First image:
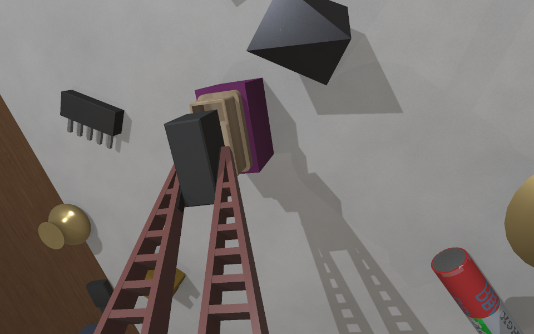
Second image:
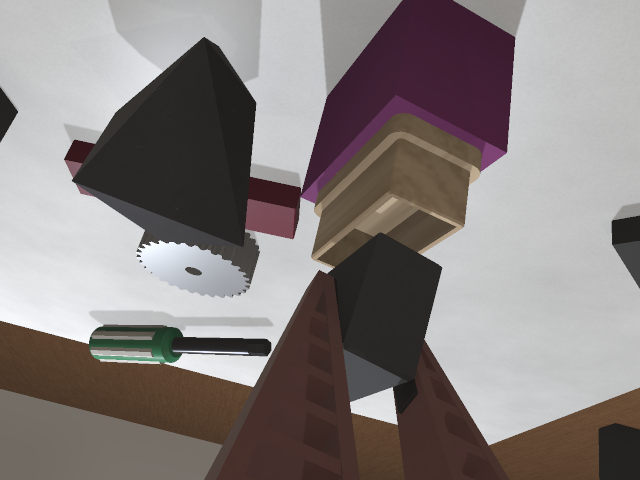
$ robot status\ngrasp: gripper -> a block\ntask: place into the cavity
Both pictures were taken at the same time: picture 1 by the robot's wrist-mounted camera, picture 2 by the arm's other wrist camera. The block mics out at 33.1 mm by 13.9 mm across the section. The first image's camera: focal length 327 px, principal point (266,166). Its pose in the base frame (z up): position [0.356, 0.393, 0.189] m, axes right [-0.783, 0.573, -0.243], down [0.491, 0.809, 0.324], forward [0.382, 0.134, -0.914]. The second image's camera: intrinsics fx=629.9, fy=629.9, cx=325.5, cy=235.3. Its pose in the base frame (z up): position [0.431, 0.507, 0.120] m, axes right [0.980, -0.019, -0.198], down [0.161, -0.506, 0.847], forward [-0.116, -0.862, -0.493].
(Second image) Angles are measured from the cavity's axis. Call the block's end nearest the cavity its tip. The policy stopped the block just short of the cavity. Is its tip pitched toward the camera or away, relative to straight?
Its tip is pitched away from the camera.
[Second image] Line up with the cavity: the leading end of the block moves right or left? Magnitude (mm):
1.1 mm right
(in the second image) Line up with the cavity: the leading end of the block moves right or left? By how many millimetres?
1.1 mm right
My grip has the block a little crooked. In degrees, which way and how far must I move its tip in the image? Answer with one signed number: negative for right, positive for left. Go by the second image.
6°
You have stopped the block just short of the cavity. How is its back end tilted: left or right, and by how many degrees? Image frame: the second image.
Left, 6°
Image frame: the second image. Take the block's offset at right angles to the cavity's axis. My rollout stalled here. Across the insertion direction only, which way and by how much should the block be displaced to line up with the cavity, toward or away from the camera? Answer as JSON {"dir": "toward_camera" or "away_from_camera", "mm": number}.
{"dir": "away_from_camera", "mm": 2.2}
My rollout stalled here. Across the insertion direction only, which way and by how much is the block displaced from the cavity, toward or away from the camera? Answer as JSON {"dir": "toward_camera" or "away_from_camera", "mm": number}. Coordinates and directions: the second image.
{"dir": "toward_camera", "mm": 2.2}
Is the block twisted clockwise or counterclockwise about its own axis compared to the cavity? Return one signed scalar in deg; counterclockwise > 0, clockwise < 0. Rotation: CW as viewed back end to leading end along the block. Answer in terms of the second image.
1
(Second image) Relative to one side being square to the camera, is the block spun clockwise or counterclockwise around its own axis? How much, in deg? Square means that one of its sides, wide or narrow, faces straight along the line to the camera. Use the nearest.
21° clockwise
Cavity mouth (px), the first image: (213,140)
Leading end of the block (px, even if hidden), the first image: (210,149)
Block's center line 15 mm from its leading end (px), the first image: (199,158)
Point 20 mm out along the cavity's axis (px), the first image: (194,153)
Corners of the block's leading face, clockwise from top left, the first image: (188,115), (216,110), (231,181), (204,184)
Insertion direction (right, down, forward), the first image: [0.24, -0.32, 0.91]
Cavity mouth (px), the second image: (380,244)
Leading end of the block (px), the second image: (369,276)
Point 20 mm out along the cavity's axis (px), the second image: (365,330)
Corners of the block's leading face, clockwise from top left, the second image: (311,287), (381,232), (438,264), (359,311)
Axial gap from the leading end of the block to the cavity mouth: 9.2 mm
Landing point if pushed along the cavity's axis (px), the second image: (376,238)
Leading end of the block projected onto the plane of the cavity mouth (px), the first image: (218,143)
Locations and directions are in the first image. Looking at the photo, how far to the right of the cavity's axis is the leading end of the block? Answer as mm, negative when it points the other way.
2.2
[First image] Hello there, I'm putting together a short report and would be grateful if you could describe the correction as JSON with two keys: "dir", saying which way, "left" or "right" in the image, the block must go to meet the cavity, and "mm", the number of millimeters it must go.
{"dir": "left", "mm": 2.2}
